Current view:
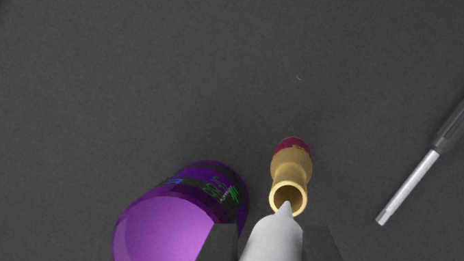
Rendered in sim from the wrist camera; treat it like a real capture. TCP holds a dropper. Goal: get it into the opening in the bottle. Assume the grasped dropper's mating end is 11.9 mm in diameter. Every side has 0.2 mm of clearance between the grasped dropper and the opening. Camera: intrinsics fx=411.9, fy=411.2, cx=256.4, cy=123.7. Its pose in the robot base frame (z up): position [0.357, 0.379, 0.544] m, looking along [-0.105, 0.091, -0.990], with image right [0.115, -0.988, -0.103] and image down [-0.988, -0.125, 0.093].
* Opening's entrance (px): (288, 199)
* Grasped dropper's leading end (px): (287, 203)
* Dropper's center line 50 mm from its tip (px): (274, 253)
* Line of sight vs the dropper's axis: 17 degrees
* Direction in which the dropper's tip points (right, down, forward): [0.14, -0.09, 0.99]
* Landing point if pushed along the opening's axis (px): (287, 199)
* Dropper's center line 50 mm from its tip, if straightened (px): (281, 254)

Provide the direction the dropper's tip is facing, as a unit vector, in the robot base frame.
[0.00, -0.04, -1.00]

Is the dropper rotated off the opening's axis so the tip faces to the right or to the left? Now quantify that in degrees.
Right, 2 degrees

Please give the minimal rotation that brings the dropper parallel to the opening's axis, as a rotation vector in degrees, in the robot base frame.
[2, 0, 0]

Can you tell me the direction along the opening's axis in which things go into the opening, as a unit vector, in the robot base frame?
[0.00, 0.00, -1.00]

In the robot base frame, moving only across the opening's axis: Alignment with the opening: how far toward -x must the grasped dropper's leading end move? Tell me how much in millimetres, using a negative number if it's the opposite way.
-0.2
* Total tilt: 2 degrees
